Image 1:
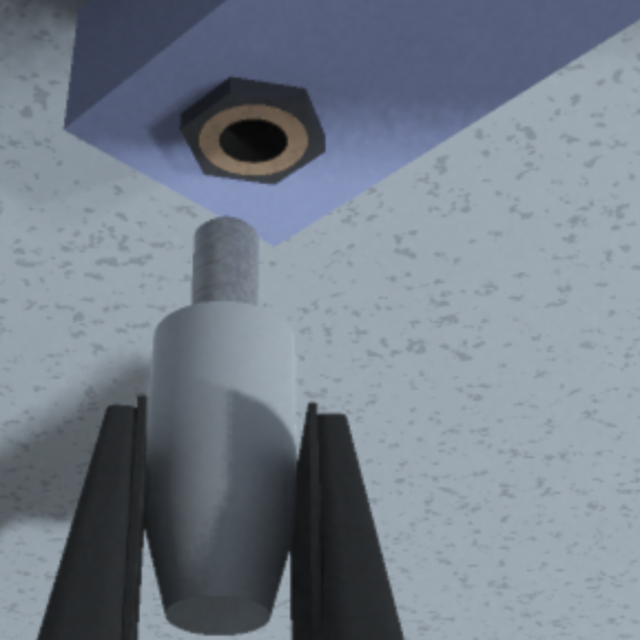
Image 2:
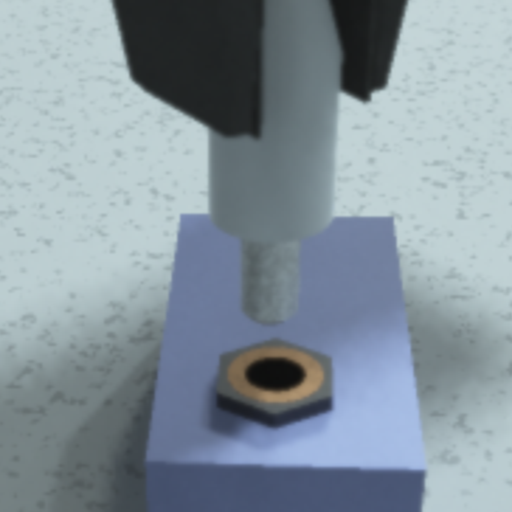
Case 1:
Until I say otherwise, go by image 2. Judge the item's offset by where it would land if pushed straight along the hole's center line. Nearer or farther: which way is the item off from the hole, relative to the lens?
Nearer
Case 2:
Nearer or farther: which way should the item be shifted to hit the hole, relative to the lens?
Farther
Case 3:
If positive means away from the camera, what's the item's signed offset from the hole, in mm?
-3 mm
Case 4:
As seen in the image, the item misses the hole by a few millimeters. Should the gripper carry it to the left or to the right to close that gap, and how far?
To the right, 1 mm
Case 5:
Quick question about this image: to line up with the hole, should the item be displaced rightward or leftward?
It should be displaced rightward.
